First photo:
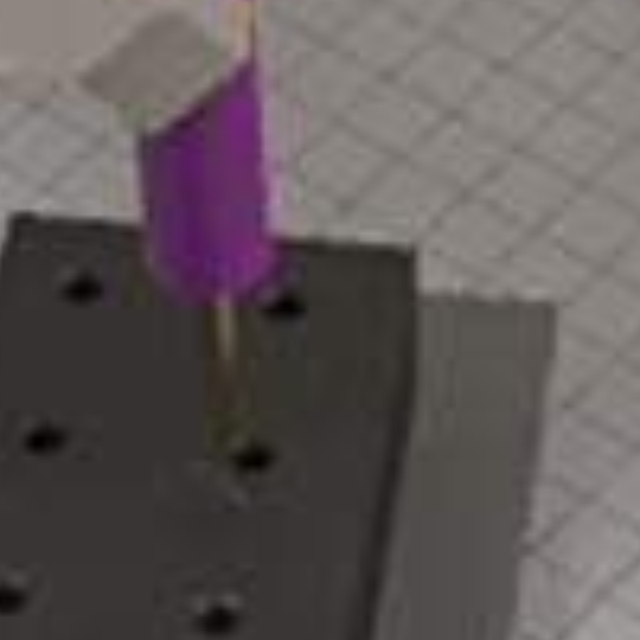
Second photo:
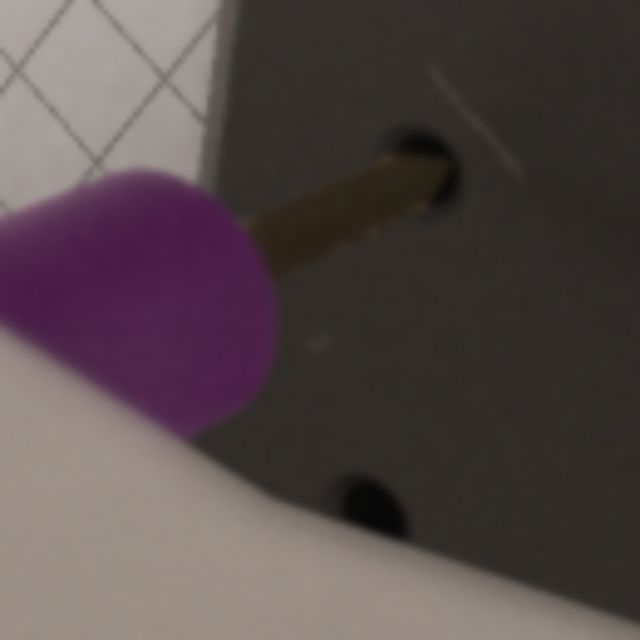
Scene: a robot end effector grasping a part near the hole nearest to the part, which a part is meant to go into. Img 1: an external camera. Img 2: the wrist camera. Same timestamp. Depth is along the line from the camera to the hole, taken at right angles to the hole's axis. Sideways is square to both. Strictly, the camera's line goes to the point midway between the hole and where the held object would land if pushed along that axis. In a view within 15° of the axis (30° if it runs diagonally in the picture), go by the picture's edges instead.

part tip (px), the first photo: (228, 455)
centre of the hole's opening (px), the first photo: (252, 454)
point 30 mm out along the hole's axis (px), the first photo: (239, 204)
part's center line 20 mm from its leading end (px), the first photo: (212, 289)
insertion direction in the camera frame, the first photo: [-0.01, 0.66, 0.75]
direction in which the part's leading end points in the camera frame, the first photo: [0.02, 0.67, 0.74]
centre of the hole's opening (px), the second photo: (417, 173)
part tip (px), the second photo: (446, 164)
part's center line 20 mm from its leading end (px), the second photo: (216, 270)
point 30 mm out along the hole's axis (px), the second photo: (32, 327)
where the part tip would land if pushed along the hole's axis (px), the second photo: (457, 159)
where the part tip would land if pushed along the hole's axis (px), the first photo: (228, 463)

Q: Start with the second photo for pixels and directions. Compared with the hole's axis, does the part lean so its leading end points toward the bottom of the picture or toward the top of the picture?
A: up

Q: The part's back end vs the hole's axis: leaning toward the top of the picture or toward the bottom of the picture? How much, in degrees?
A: 2° down

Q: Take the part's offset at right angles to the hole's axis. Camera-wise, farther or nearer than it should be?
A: Nearer

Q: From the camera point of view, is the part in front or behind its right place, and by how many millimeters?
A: In front, 2.3 mm

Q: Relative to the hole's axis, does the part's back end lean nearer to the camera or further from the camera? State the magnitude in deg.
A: 1° nearer
